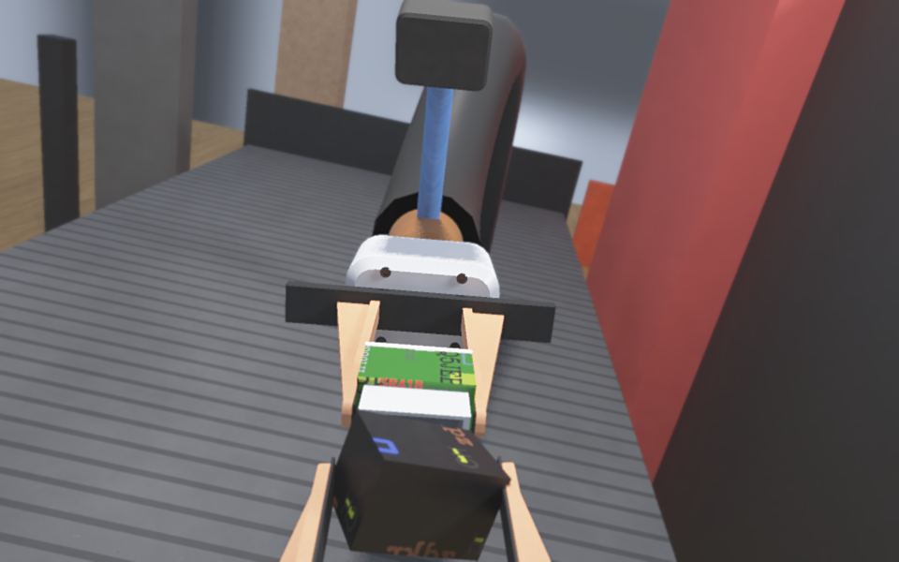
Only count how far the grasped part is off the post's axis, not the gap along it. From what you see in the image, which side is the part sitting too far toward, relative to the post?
The left
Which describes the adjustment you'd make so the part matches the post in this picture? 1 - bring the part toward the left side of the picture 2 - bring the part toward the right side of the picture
2
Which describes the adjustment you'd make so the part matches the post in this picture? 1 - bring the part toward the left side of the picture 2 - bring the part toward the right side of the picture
2
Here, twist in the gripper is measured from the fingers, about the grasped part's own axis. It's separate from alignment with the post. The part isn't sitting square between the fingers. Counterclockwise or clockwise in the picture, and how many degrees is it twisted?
Clockwise, 21°
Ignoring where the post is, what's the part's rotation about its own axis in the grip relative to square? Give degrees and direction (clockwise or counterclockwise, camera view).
21° clockwise
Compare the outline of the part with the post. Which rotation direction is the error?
Clockwise
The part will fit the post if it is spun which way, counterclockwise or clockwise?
counterclockwise
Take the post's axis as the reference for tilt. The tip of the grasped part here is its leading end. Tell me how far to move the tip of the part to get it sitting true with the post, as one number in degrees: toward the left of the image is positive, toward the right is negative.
-21°
